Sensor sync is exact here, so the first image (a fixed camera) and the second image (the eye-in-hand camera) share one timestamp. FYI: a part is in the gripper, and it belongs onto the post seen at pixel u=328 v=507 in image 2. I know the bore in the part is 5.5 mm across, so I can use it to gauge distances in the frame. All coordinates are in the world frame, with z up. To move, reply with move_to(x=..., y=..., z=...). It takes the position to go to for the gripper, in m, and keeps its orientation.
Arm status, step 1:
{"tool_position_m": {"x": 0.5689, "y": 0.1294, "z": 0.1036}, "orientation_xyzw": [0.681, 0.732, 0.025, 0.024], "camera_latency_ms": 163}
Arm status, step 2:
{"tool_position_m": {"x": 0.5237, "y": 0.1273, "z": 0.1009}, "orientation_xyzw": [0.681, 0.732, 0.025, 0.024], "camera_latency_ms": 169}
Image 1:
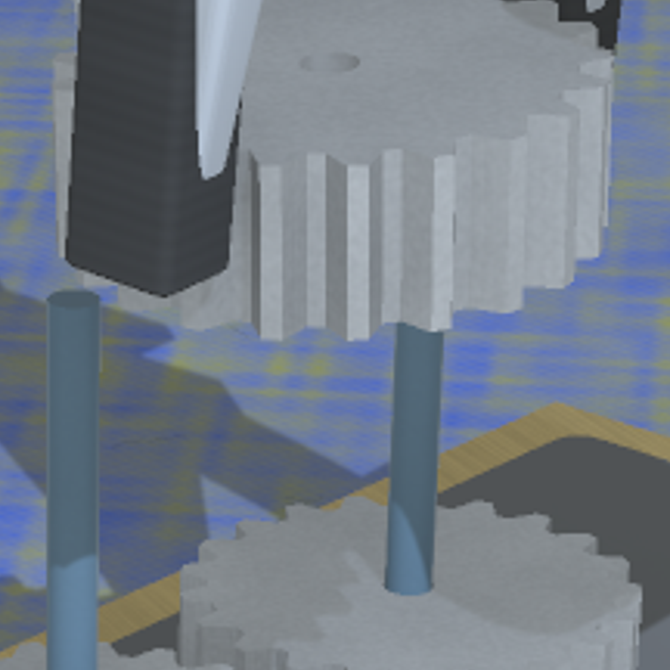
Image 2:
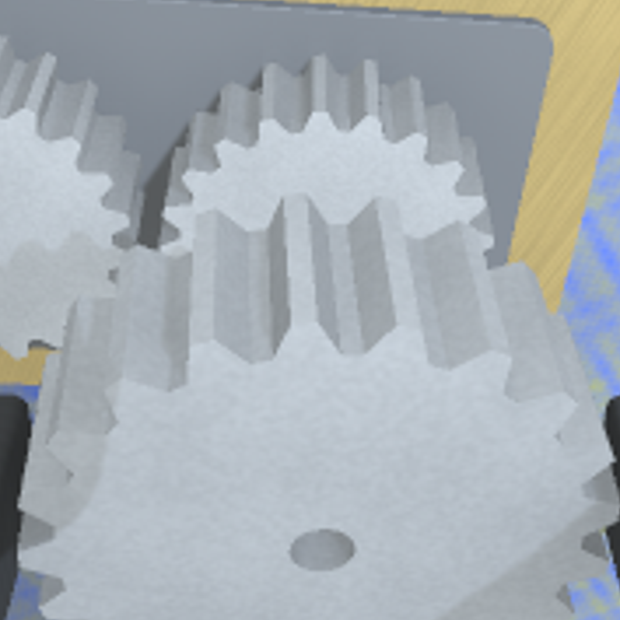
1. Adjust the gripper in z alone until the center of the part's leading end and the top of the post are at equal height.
move_to(x=0.5237, y=0.1273, z=0.0881)
